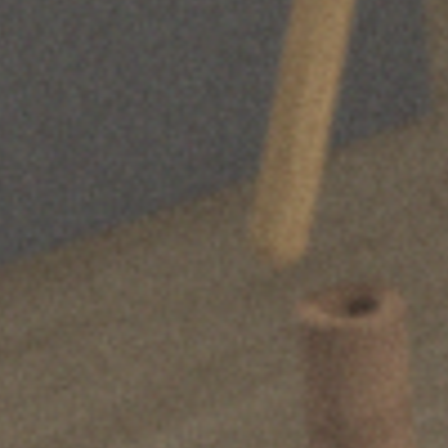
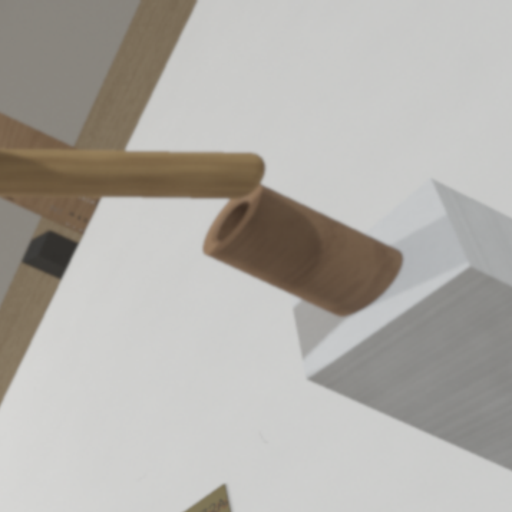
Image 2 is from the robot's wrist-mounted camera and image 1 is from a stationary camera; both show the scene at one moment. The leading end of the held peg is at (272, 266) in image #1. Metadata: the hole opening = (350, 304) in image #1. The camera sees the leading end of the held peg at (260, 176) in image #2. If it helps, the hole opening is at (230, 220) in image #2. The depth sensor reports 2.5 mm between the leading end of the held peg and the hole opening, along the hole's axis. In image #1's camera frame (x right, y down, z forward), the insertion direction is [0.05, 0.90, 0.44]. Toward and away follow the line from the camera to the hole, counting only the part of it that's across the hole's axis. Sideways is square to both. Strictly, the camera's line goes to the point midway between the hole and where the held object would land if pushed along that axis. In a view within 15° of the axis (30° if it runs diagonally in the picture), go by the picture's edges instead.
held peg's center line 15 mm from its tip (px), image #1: (306, 93)
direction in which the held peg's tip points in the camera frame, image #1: [-0.20, 0.96, 0.21]
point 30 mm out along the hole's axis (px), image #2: (30, 126)
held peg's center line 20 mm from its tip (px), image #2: (95, 174)
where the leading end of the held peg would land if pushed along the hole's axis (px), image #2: (278, 185)
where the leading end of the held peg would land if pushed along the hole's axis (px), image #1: (275, 293)
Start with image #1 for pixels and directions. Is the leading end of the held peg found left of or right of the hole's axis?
left
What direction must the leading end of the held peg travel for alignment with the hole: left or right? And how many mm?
6.3 mm right
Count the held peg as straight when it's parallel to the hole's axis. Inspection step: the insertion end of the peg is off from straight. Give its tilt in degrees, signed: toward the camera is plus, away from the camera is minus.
13°
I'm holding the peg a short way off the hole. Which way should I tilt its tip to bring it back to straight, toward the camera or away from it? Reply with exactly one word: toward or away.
away
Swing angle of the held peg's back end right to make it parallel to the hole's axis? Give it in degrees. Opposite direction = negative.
-16
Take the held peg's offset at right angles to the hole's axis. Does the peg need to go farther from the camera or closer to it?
Closer to the camera, by 3.5 mm.
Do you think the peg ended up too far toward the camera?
No
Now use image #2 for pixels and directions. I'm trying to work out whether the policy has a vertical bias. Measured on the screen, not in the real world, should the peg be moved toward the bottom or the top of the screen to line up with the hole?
Bottom
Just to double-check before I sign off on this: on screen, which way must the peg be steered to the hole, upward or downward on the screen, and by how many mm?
Downward, 5.1 mm
